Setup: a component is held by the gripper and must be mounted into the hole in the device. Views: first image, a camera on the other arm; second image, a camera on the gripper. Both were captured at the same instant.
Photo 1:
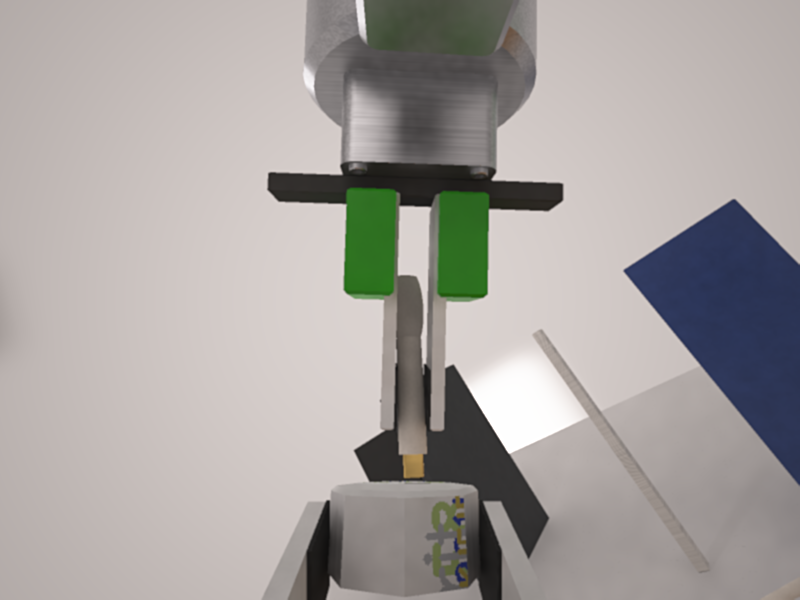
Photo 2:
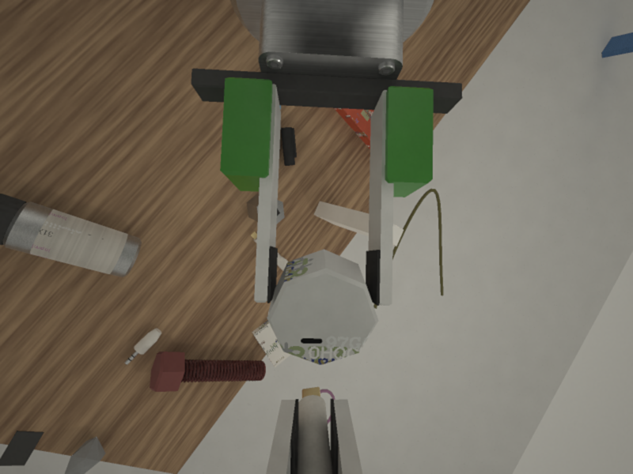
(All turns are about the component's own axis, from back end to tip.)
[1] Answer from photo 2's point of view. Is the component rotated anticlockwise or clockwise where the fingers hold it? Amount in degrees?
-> 7 degrees anticlockwise
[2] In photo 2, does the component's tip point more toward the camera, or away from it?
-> away
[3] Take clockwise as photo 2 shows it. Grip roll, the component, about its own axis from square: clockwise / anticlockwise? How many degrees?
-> 7 degrees anticlockwise
